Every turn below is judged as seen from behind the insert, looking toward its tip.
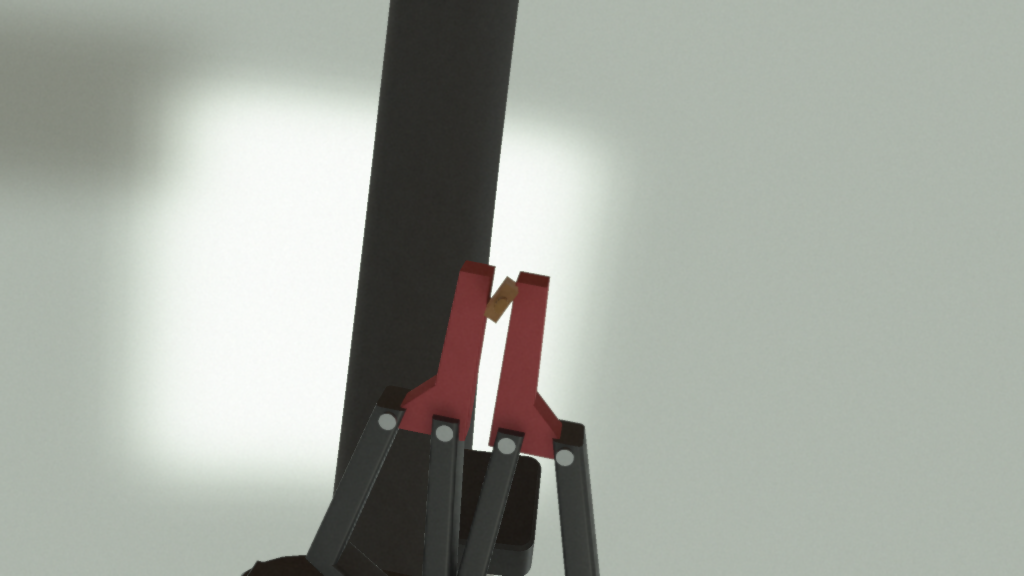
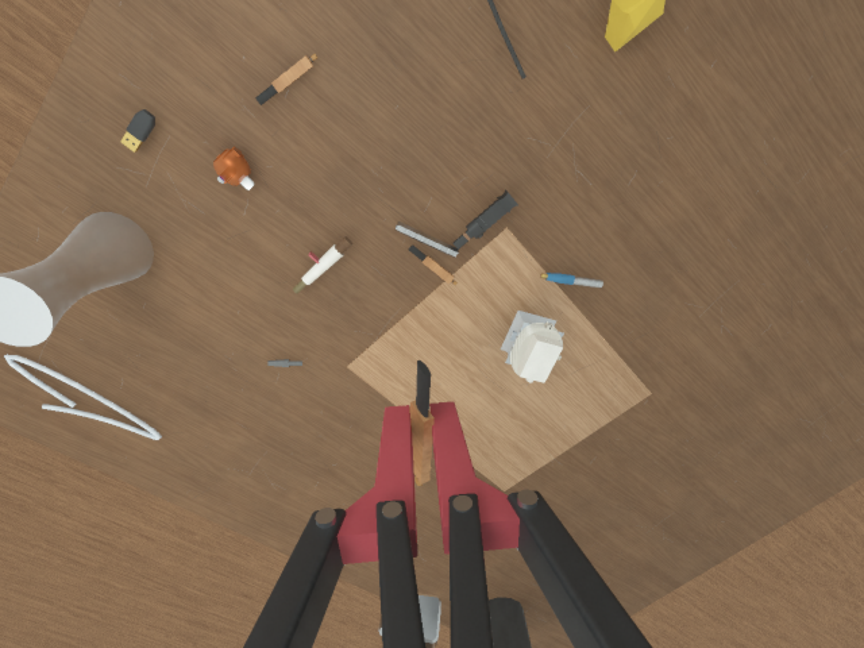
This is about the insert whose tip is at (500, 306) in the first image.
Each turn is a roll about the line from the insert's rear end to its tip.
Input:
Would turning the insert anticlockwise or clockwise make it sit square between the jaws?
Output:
clockwise
